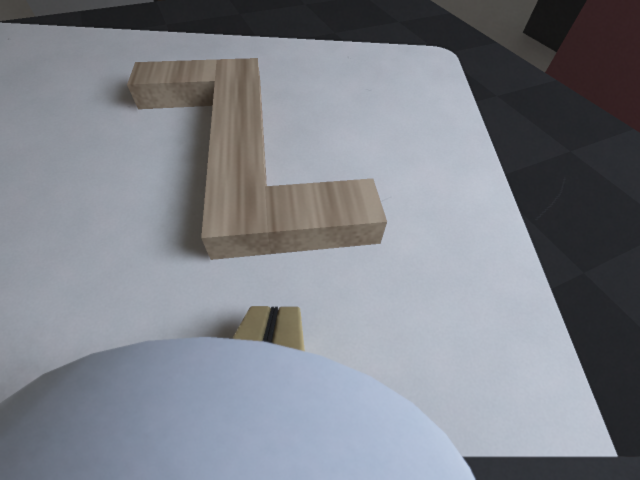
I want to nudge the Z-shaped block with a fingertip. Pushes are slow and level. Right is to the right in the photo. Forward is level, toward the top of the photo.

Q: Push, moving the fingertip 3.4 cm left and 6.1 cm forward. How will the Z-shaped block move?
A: It slides, and turns clockwise by about 15° (seen from above).

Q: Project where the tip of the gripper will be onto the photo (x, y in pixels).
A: (199, 175)

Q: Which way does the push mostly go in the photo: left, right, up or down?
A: up

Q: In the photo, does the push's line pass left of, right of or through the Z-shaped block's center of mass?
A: Left of it

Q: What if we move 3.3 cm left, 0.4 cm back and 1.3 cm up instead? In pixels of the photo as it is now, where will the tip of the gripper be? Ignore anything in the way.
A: (135, 318)

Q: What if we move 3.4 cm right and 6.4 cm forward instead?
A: (372, 174)

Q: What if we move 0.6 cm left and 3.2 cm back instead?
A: (240, 454)

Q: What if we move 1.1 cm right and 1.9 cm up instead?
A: (315, 297)

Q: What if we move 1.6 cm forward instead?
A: (278, 276)
